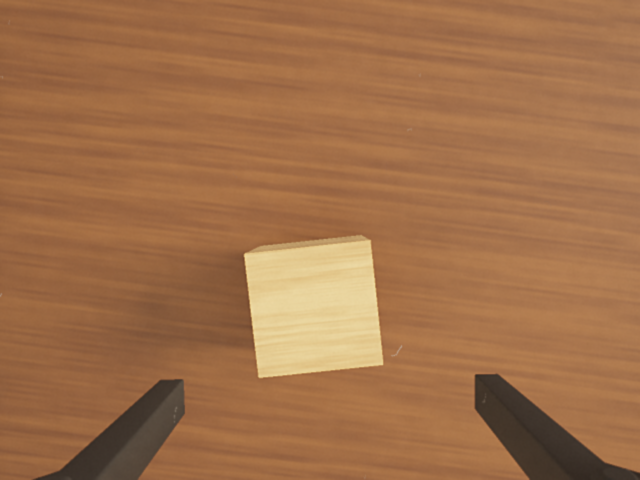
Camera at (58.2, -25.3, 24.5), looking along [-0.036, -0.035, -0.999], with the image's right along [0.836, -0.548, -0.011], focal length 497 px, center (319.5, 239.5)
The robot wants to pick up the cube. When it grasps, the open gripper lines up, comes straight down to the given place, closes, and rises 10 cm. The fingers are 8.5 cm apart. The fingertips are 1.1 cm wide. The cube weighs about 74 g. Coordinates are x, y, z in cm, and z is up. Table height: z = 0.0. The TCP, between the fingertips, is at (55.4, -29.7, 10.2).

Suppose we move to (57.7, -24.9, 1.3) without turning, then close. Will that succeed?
No
